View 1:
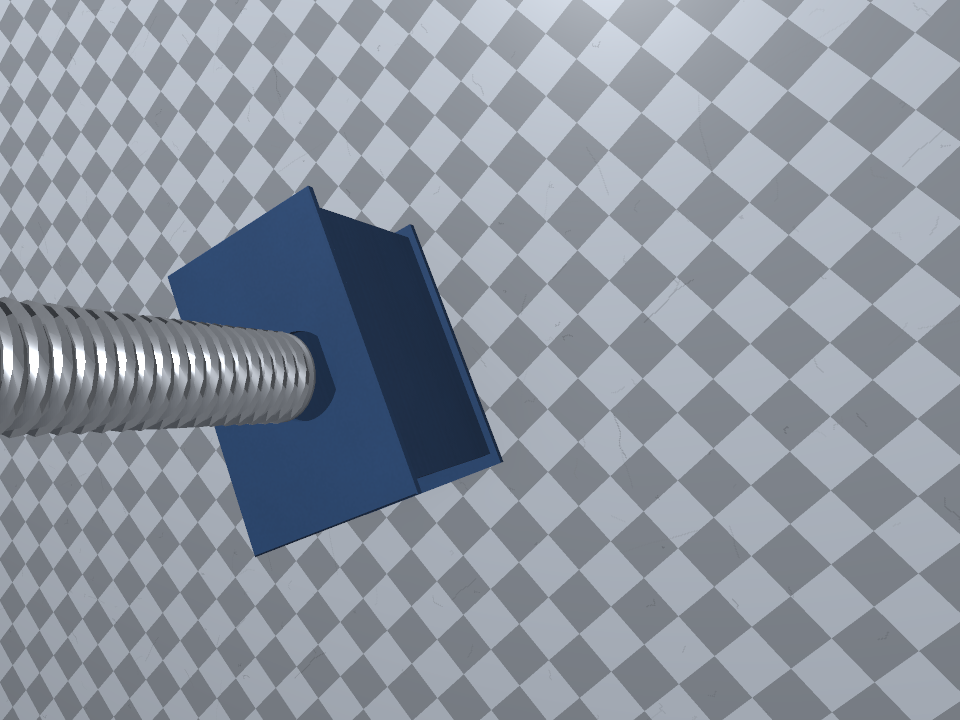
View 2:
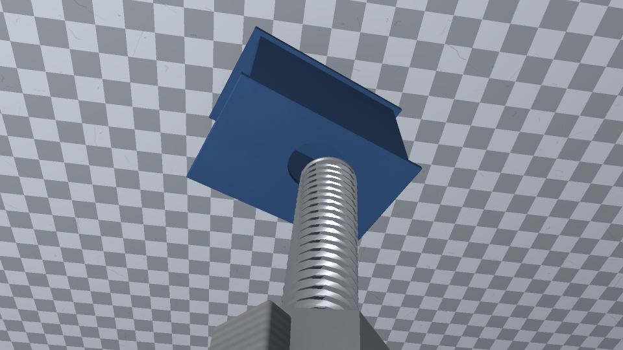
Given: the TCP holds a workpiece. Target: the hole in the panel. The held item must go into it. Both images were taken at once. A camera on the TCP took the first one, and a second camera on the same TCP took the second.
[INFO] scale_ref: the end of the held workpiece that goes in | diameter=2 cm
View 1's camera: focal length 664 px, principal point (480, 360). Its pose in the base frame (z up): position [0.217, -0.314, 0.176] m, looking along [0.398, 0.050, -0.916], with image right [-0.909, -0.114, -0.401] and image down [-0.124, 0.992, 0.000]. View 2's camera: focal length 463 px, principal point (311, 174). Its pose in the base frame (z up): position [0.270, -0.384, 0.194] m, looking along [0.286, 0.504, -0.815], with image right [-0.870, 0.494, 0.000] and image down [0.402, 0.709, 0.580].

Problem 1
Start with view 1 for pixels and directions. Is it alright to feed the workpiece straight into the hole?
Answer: Not yet. Swing the workpiece's rear end 3 degrees toward the bottom of the picture and 3 degrees nearer to the camera, pivoting on its leading end. Move the workpiece 5 mm further from the camera. Then push it straight in.
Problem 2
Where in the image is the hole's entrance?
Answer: (299, 376)
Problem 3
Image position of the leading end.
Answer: (282, 377)
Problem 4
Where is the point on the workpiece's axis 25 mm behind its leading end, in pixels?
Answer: (183, 373)
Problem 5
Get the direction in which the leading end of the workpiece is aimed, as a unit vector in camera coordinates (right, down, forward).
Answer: [0.45, 0.05, 0.89]
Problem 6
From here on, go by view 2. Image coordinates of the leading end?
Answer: (328, 178)
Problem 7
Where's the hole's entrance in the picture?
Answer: (315, 166)
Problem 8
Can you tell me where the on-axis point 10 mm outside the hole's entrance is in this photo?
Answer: (316, 182)
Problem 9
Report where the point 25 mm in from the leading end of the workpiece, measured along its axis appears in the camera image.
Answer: (325, 225)
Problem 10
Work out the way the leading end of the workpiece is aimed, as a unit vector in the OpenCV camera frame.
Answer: [0.07, -0.57, 0.82]
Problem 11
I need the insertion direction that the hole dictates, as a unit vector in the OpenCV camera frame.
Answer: [0.00, -0.58, 0.81]
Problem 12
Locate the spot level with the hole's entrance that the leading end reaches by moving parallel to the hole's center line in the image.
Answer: (327, 159)
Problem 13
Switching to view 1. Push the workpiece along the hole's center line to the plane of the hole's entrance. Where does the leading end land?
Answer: (318, 376)
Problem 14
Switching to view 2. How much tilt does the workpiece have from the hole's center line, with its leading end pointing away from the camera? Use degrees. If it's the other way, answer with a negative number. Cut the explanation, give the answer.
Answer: 1
